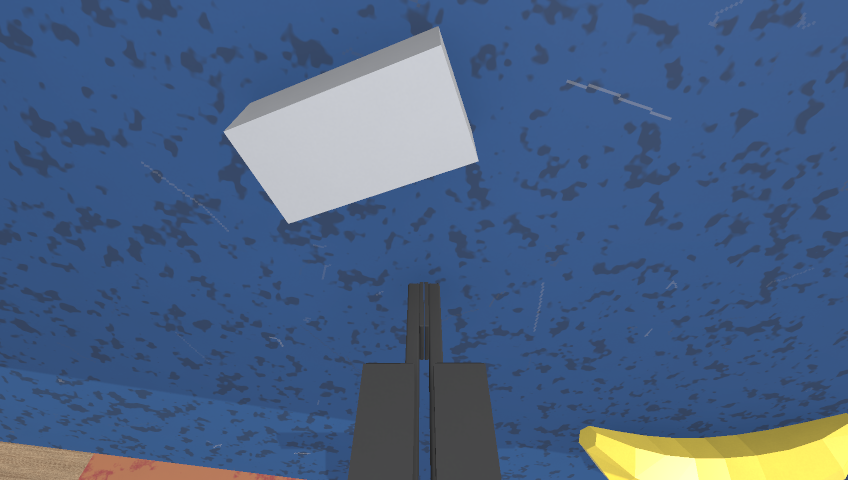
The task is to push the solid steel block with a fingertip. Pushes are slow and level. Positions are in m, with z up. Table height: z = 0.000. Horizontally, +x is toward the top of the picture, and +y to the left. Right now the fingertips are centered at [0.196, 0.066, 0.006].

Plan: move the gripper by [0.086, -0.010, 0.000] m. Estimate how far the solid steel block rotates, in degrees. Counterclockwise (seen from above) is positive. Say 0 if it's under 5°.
43

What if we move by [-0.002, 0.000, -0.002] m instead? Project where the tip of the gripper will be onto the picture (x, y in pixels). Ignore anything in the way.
[424, 298]

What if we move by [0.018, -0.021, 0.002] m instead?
[487, 266]
